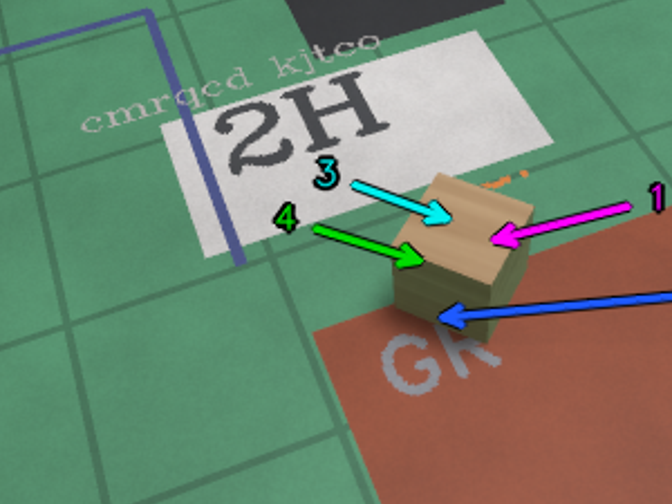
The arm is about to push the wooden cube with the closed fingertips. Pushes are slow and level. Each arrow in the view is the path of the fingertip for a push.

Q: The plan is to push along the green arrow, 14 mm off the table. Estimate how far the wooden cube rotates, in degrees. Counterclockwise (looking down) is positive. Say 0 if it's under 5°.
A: 24
